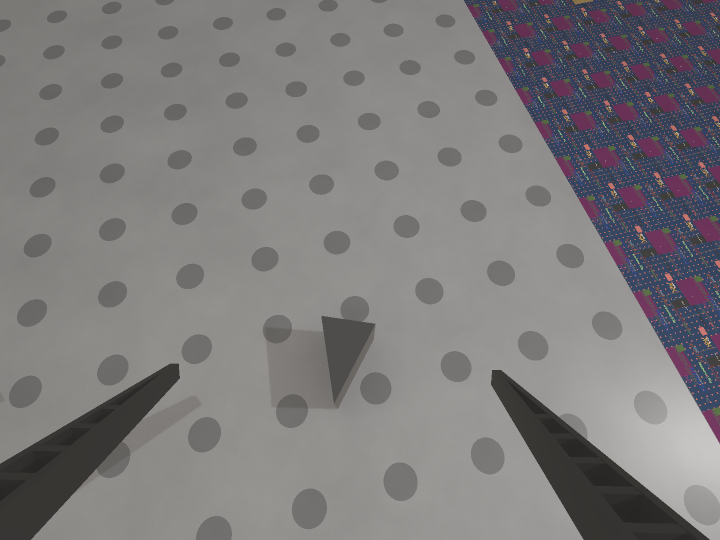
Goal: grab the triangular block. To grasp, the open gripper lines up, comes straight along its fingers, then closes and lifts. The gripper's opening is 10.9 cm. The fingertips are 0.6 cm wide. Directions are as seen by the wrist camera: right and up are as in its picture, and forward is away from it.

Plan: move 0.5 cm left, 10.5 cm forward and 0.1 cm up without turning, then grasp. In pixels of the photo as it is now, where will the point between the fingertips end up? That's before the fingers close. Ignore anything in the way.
(336, 326)

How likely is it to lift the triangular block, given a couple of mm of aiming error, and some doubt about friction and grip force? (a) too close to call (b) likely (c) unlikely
a

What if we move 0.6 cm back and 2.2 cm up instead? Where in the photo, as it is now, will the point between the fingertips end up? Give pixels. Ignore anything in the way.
(333, 312)

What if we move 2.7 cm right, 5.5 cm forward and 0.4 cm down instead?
(397, 352)

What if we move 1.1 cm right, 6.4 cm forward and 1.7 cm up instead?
(365, 306)

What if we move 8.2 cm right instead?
(569, 375)
